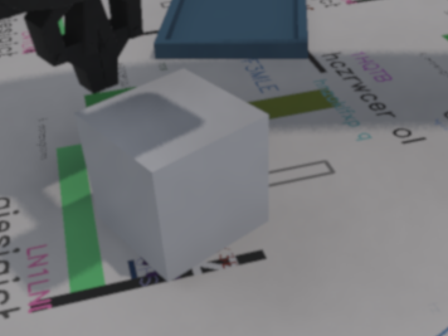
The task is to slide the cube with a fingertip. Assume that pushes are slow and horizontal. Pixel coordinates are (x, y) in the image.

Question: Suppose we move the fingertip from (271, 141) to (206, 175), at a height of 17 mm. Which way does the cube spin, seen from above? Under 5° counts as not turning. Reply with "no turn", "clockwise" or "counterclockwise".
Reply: no turn
